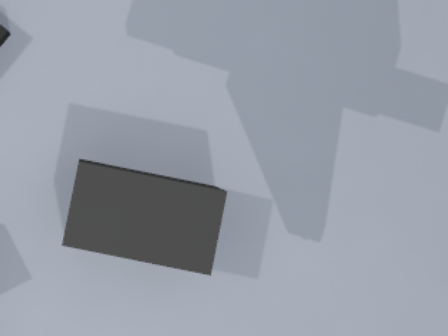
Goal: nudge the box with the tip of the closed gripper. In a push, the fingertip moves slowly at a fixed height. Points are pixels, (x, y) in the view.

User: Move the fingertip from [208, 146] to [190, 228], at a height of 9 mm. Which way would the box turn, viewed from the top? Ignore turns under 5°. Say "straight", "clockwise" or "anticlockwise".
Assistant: clockwise
